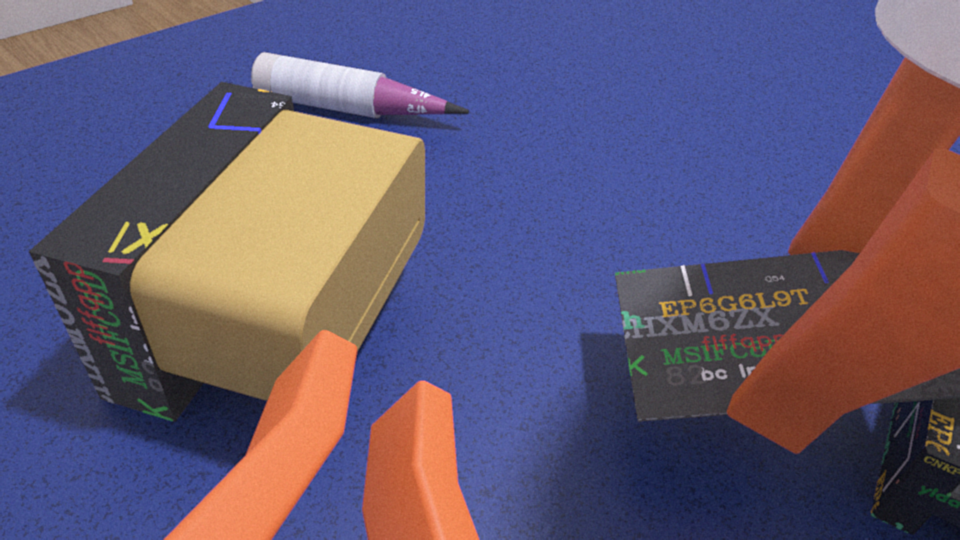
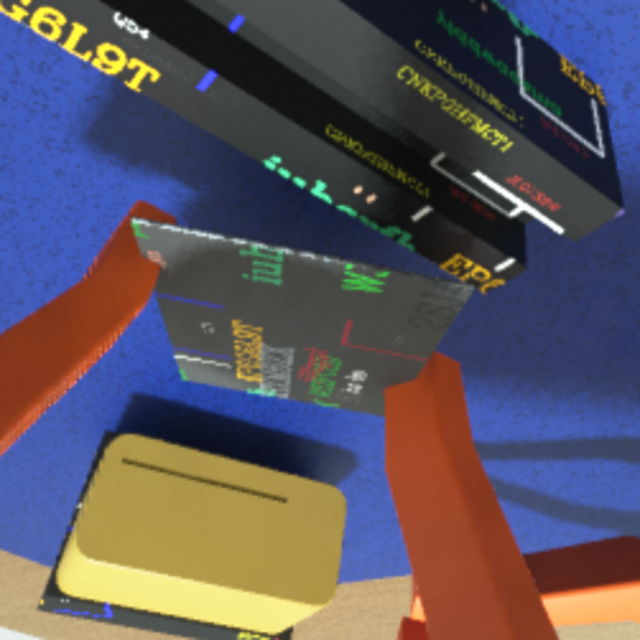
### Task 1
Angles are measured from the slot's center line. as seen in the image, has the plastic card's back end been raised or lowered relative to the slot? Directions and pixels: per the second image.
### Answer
it's been lowered.
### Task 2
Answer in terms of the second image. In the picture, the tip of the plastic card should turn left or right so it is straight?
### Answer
left
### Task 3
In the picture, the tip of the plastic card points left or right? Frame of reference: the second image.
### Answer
right
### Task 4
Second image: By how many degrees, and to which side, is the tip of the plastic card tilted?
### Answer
16° to the right
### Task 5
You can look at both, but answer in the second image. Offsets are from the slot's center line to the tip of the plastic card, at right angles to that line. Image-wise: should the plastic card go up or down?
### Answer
Up
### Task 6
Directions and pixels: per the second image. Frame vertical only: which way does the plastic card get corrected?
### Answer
Toward the top
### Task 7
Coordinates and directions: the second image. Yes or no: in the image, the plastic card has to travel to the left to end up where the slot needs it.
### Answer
Yes
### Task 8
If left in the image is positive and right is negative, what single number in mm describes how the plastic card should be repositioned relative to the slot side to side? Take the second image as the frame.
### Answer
+3 mm
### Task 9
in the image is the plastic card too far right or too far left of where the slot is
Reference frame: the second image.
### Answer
too far right
